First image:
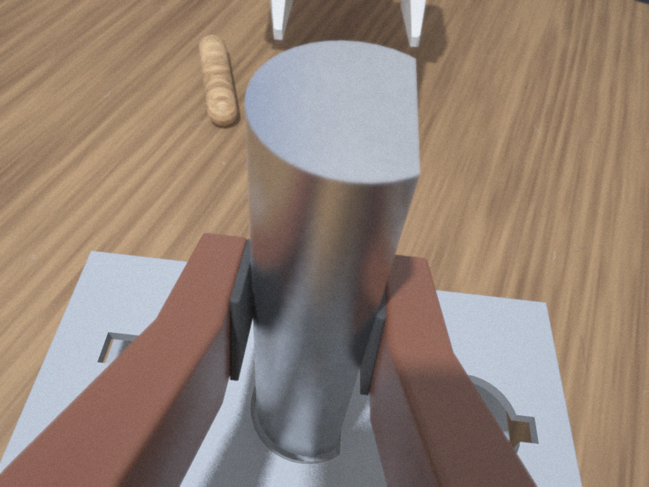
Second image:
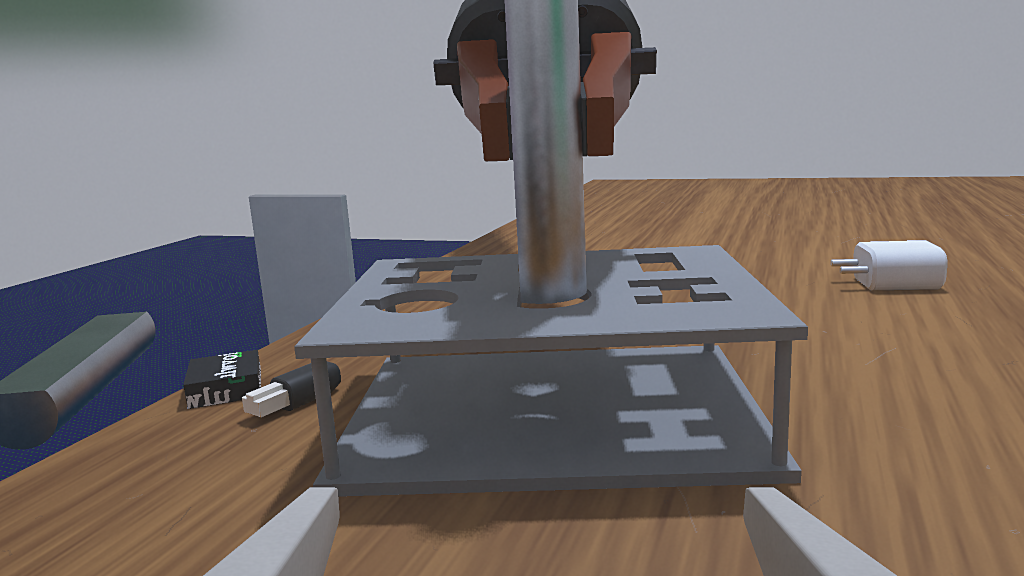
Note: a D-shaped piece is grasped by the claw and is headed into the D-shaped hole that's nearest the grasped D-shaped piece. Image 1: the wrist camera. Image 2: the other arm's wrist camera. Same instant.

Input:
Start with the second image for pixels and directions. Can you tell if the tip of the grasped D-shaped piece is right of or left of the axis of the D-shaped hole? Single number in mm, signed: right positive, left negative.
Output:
0
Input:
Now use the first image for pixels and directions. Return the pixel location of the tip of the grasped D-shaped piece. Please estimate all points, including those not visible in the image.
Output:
(308, 402)
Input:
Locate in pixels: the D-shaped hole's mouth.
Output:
(307, 405)
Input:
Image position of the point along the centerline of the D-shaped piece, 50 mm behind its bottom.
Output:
(321, 318)
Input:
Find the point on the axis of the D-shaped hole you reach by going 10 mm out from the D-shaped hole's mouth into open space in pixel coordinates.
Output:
(309, 391)
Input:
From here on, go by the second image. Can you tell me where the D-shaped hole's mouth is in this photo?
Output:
(545, 295)
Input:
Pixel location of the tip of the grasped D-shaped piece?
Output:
(545, 292)
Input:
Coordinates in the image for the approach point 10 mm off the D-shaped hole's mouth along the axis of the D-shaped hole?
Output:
(544, 269)
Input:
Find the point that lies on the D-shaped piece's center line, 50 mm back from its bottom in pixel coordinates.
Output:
(539, 157)
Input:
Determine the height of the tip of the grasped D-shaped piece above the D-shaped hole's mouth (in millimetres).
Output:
1 mm
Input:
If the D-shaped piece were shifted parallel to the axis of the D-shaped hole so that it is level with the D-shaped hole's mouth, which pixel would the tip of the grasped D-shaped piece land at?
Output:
(545, 295)
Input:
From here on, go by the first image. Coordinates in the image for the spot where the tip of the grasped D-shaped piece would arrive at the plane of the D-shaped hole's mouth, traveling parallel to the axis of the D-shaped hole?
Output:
(308, 404)
